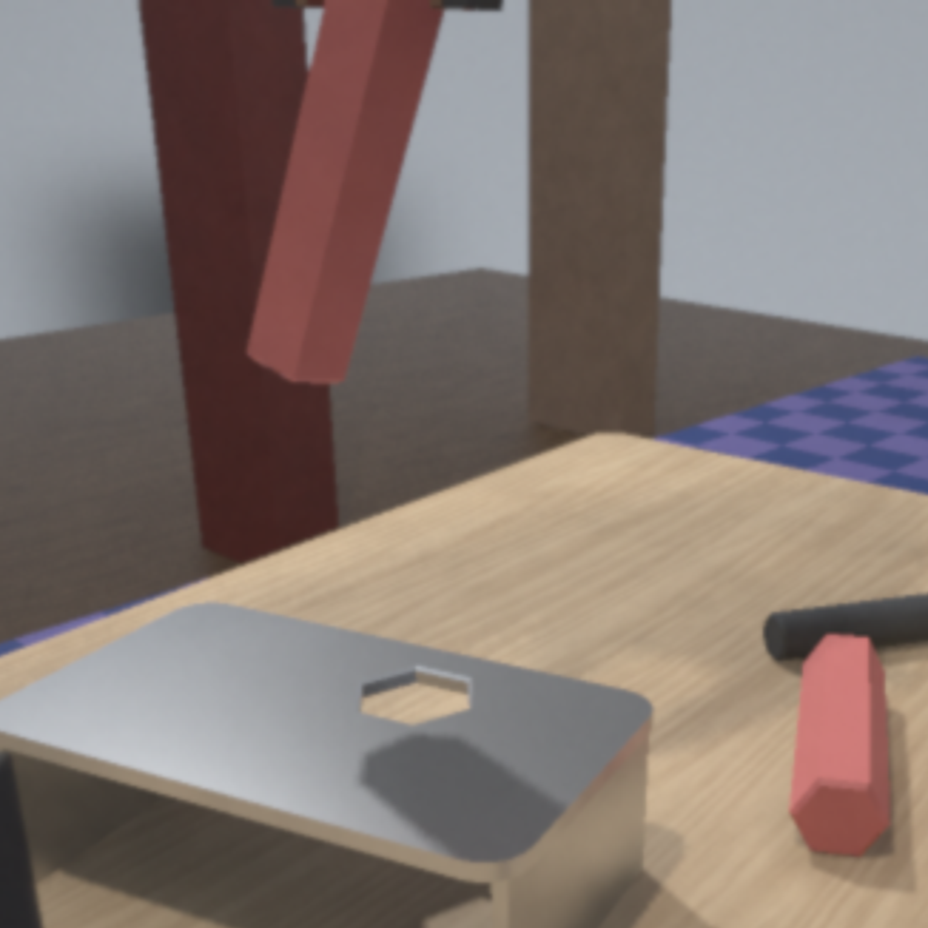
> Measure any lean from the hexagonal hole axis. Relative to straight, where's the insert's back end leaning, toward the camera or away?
It's leaning toward the camera.
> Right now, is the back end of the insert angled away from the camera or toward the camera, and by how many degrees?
Toward the camera, 14 degrees
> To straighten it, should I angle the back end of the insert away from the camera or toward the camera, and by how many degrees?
Away from the camera, 14 degrees
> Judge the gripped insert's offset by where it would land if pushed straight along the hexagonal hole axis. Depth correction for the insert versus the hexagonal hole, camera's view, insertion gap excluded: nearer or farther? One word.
nearer
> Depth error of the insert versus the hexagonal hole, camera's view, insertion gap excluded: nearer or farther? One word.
farther
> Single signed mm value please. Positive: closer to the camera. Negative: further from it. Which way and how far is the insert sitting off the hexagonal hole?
-23.7
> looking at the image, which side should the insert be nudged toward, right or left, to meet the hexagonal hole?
right
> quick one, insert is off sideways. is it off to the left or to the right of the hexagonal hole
to the left
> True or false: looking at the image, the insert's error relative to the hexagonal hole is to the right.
False
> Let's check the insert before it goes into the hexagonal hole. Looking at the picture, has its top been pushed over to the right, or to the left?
Right
